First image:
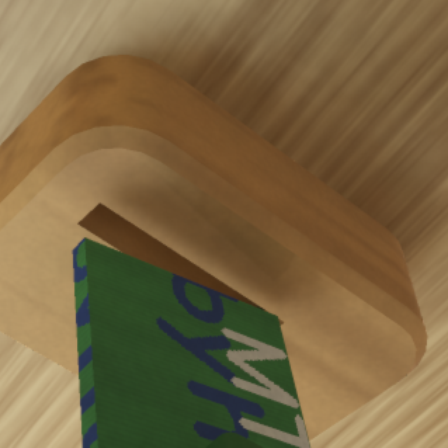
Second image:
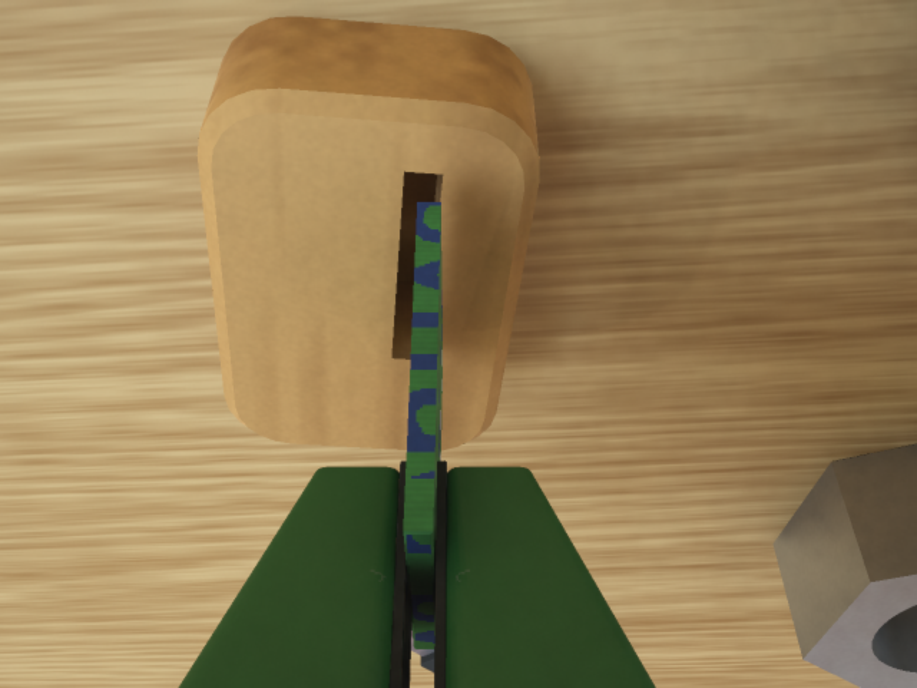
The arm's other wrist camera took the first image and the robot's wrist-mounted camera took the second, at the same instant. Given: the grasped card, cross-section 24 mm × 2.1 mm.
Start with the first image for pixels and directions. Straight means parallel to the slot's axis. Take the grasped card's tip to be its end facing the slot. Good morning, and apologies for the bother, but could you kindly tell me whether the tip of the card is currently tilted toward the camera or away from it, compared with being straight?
Toward
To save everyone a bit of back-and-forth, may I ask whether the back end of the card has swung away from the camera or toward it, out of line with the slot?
Away
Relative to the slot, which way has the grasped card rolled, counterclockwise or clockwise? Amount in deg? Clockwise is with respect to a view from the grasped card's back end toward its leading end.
Counterclockwise, 5°
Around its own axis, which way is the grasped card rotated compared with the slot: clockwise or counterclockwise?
Counterclockwise
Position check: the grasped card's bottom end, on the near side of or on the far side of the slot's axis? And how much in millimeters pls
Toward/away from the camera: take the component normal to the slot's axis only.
Near side, 3 mm
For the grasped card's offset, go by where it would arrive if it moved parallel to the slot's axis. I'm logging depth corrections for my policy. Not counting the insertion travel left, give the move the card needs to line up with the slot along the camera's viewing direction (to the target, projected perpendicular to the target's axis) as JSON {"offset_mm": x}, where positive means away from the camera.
{"offset_mm": 3}
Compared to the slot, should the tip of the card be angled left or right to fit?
Right.
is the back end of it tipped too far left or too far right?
right
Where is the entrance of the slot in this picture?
[184, 274]
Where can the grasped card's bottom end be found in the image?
[179, 283]
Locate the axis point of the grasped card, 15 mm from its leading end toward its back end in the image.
[200, 414]
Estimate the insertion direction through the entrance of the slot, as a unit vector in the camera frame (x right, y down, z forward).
[0.03, -0.56, 0.83]
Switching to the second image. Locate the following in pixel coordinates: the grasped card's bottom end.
[431, 285]
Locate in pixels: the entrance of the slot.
[415, 274]
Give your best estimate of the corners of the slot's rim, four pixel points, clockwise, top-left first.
[403, 171], [443, 174], [424, 360], [391, 358]
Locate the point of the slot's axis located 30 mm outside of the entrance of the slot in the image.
[404, 521]
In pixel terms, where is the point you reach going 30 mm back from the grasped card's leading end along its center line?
[422, 575]
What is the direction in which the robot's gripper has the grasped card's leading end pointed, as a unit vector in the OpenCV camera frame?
[0.01, -0.81, 0.59]
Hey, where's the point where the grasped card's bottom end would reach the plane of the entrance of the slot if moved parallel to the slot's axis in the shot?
[432, 259]
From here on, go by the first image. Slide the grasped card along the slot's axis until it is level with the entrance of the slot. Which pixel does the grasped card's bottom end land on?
[179, 256]
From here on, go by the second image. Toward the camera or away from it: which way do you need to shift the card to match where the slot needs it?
Away
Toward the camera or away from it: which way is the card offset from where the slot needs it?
Toward
